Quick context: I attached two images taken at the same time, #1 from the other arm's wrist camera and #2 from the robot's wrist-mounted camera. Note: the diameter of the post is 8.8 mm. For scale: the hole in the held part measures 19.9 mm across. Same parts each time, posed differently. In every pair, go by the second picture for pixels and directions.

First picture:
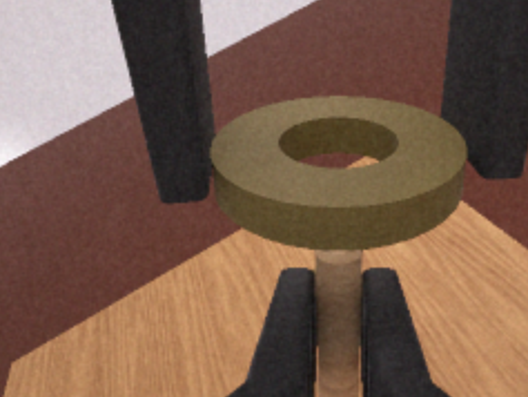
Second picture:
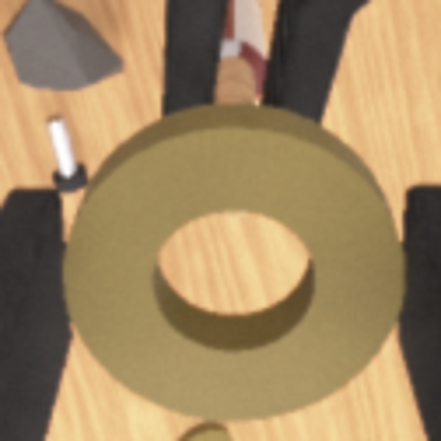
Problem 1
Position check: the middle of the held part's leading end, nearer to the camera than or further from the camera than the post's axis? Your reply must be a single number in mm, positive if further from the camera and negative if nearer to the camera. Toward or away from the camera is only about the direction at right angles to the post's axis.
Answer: 0.0
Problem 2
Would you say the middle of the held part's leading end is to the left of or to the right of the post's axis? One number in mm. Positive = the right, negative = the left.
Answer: 0.0
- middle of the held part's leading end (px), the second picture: (233, 249)
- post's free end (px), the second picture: (233, 196)

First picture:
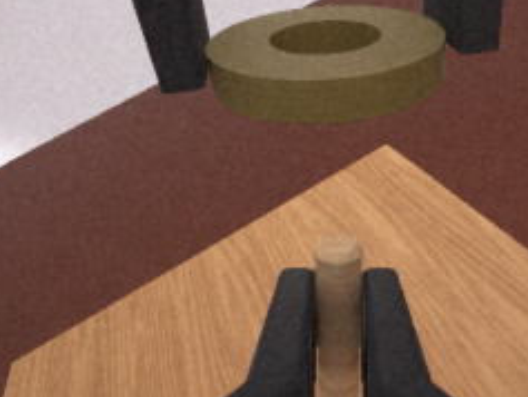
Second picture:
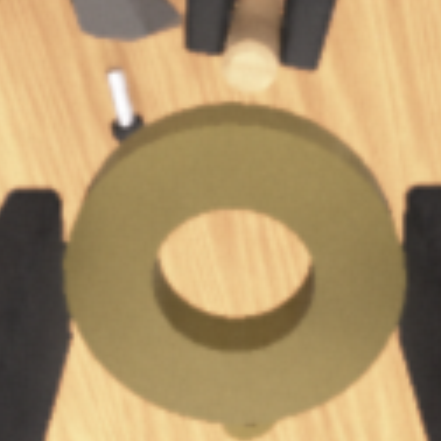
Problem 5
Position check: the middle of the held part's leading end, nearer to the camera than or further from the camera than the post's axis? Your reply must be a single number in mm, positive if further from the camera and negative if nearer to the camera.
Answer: 13.8
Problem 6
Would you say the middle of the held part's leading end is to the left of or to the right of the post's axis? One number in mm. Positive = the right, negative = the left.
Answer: 2.0
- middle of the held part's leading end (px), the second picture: (234, 250)
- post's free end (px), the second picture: (248, 70)

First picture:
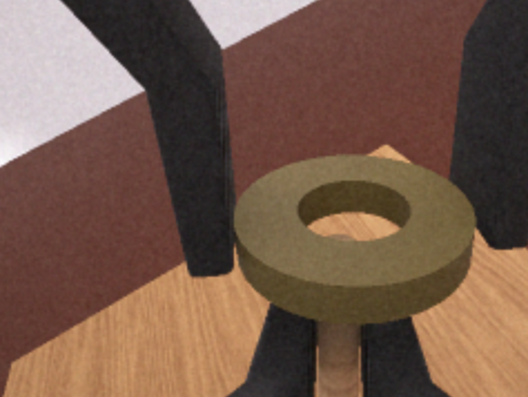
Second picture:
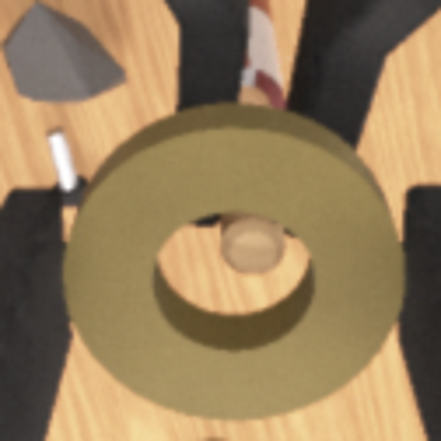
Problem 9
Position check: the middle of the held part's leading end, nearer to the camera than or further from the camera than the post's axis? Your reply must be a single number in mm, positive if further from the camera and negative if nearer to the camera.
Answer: -1.0
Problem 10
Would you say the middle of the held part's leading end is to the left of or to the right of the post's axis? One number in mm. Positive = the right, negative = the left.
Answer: -2.6
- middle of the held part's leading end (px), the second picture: (233, 249)
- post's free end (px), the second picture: (253, 252)

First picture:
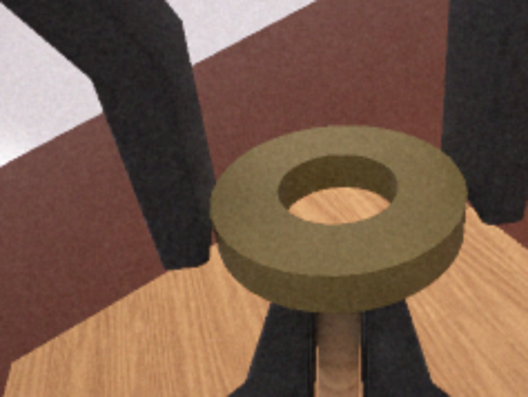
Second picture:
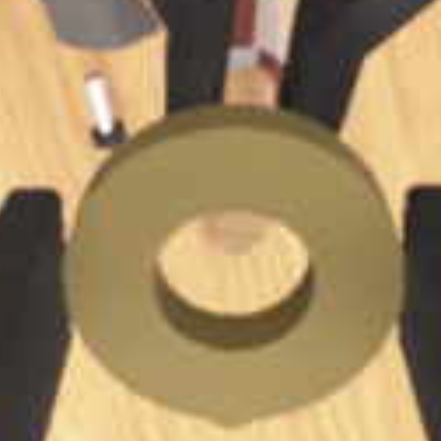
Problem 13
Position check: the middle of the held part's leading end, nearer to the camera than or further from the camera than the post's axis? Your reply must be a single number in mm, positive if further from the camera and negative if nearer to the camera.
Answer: -3.2
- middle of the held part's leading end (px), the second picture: (233, 249)
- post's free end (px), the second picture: (235, 236)

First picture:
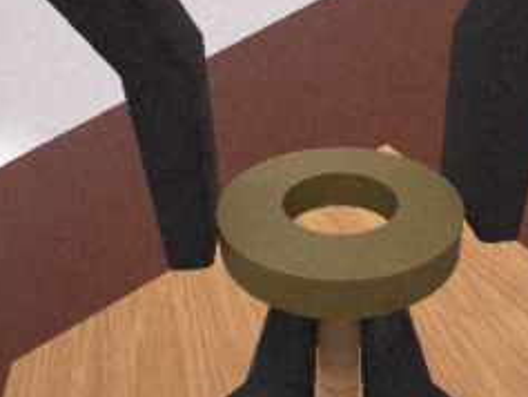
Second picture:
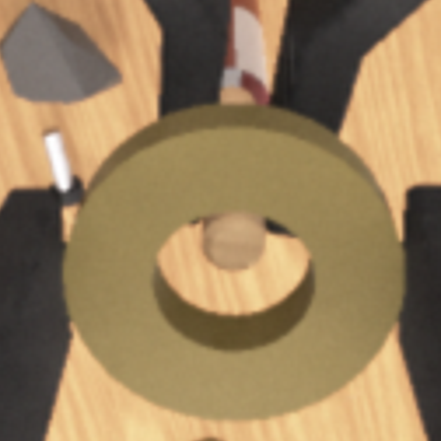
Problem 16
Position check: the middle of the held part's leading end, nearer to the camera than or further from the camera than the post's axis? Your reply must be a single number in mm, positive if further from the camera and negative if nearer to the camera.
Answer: -1.9
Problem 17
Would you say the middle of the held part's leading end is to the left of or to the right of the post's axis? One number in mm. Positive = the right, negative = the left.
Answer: 0.0
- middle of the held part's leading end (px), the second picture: (233, 249)
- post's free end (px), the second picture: (233, 249)

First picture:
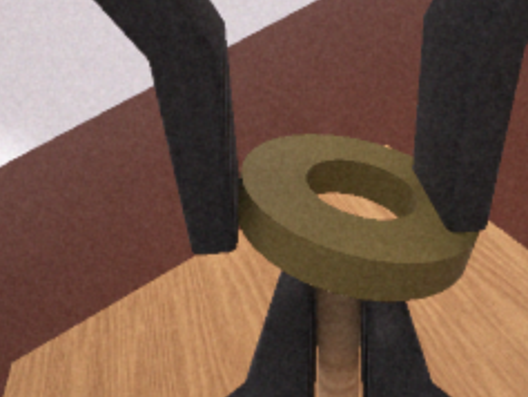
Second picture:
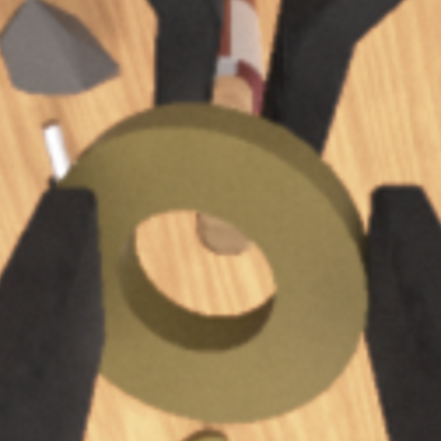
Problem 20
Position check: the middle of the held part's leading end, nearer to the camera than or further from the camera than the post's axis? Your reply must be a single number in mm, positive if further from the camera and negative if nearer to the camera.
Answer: -0.6
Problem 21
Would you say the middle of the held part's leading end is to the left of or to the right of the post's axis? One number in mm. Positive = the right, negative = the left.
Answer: -2.5
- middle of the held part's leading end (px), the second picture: (209, 250)
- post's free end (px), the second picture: (228, 233)
